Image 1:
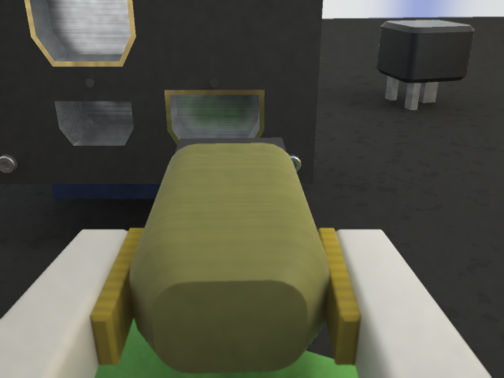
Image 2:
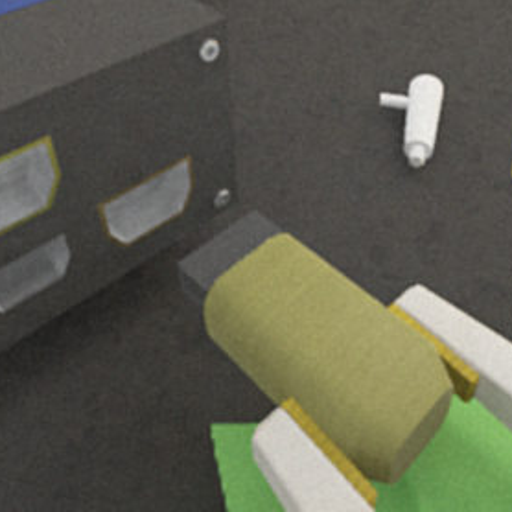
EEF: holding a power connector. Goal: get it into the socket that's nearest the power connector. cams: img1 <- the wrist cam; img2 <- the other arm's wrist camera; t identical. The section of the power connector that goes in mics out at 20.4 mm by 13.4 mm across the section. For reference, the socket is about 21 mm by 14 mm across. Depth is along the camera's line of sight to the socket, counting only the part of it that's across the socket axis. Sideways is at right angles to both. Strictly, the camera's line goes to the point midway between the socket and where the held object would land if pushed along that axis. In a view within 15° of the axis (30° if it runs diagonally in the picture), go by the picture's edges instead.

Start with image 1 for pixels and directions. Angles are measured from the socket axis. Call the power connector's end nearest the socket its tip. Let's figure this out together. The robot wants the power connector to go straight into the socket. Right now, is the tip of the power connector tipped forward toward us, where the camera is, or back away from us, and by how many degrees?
Back away from us, 3 degrees.
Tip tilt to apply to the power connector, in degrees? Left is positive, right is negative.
-2°
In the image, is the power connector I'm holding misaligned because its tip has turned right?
No
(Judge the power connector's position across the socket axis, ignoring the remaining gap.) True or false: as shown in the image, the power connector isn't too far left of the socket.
True
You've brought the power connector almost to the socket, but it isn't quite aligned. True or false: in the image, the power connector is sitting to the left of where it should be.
False
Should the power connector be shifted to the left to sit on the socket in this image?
Yes
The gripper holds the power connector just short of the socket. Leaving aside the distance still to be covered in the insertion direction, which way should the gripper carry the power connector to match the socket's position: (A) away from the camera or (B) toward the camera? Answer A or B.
B
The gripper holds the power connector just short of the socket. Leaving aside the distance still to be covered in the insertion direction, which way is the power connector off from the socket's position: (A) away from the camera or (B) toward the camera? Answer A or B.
A
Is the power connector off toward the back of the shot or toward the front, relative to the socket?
Toward the back
